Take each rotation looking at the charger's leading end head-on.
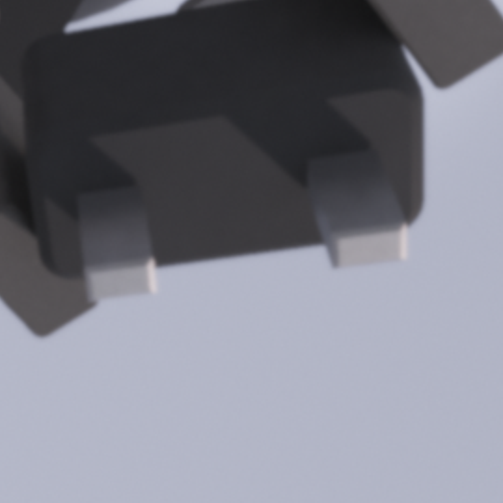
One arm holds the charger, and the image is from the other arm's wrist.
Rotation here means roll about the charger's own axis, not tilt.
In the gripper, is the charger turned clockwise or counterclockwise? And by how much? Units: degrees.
clockwise, 28°
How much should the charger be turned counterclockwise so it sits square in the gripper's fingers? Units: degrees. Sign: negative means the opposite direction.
28
